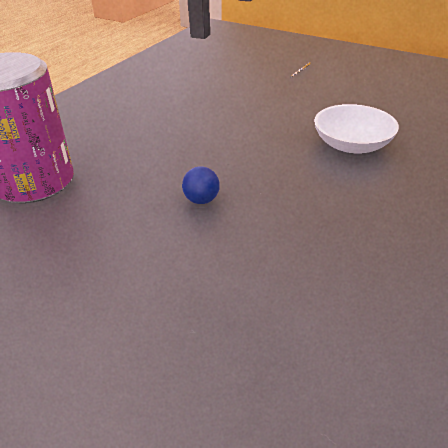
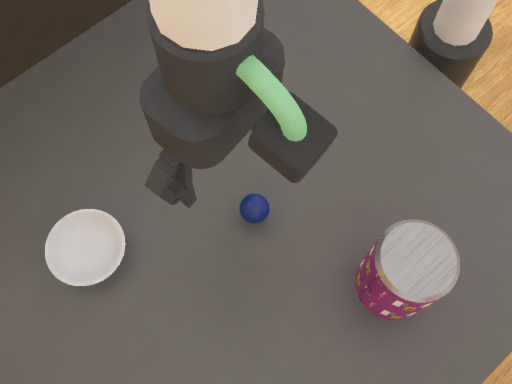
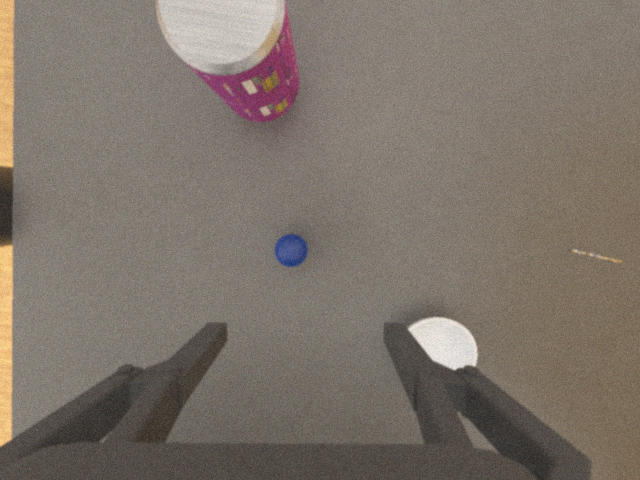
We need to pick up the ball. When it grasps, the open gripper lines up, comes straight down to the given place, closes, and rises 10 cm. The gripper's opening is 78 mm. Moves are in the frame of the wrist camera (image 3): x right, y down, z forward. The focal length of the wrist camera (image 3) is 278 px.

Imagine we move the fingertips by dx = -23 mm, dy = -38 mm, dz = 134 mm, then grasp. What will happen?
It's held firmly, and lifts cleanly.

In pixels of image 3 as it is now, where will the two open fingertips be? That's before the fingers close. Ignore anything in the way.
[249, 248] and [328, 248]
